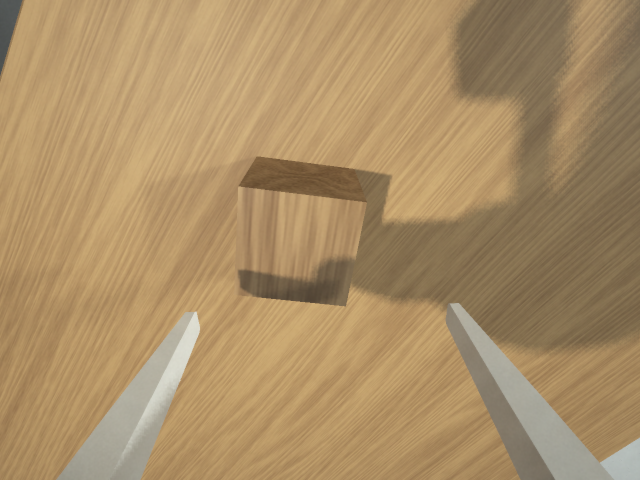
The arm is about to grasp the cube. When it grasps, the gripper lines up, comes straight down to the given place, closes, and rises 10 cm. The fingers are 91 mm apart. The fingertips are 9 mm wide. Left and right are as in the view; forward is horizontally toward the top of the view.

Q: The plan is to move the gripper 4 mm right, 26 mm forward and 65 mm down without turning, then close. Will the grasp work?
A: Yes.

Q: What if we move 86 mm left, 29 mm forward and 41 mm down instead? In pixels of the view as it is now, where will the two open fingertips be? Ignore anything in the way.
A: (15, 205) and (227, 198)

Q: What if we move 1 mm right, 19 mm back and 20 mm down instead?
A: (221, 324) and (428, 317)

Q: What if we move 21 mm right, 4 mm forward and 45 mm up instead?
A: (229, 417) and (590, 405)

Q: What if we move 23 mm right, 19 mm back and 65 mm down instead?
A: (279, 272) and (444, 267)

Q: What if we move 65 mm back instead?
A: (219, 437) and (424, 431)

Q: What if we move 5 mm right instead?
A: (211, 319) and (459, 311)

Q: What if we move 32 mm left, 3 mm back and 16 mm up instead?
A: (88, 359) and (365, 350)

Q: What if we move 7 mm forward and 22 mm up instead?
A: (174, 347) and (473, 338)
